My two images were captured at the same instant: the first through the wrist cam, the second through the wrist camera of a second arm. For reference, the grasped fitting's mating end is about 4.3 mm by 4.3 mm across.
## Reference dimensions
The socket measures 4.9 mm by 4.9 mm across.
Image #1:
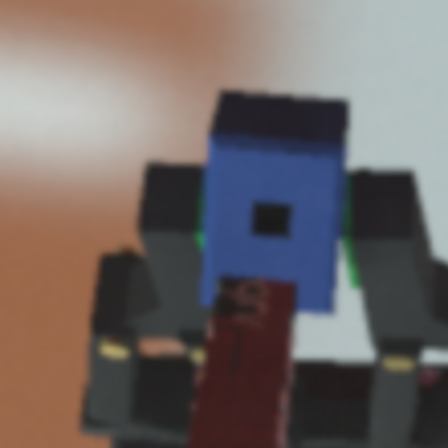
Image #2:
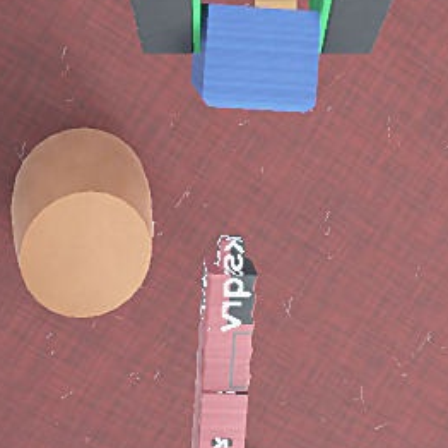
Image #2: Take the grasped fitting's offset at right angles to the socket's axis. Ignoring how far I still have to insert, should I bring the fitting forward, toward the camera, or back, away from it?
I should bring it forward.
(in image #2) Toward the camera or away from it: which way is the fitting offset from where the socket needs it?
Away
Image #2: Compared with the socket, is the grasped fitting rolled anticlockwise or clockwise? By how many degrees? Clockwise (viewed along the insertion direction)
Can't tell exactly from this view: probably between 6° clockwise and 27° anticlockwise. I'd look again from closer, or from another side.
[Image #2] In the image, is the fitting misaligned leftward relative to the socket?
Yes
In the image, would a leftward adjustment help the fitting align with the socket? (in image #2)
No
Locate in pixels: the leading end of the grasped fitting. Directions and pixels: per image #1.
(259, 292)
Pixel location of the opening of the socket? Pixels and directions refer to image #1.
(271, 220)
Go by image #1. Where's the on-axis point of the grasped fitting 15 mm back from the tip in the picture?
(248, 365)
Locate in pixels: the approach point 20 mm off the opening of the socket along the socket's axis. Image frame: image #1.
(259, 299)
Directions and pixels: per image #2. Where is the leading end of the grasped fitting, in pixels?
(231, 238)
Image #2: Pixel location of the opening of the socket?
(246, 98)
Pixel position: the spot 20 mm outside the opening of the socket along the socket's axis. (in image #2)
(238, 213)
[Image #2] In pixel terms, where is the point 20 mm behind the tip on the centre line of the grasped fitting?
(223, 350)
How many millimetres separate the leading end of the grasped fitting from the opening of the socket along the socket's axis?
25.5 mm
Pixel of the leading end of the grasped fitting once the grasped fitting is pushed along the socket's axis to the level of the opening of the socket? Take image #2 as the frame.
(241, 95)
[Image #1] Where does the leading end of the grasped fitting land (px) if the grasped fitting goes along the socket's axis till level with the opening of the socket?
(274, 189)
